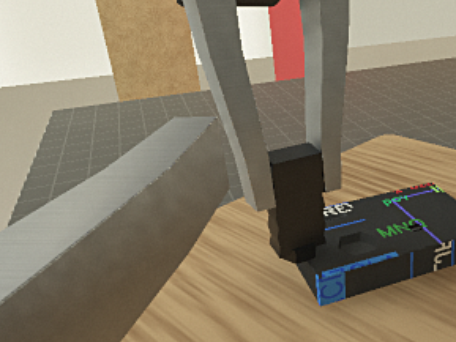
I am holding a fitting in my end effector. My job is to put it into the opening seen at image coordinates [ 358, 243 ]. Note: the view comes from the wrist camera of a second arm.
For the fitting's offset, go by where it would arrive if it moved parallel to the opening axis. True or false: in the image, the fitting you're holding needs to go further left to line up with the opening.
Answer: False

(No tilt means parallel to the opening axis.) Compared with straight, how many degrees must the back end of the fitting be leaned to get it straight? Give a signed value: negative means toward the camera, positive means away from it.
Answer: +5°

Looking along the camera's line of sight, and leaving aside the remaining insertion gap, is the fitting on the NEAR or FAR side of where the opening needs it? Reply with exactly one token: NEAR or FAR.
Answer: NEAR

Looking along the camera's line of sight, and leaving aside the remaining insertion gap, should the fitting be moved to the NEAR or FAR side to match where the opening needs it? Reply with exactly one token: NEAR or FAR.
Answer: FAR

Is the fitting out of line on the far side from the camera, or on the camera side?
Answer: On the camera side, 8 mm.

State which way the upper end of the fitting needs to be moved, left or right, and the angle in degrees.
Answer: Left, 2 degrees

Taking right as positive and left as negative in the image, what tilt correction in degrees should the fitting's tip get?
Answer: 2°
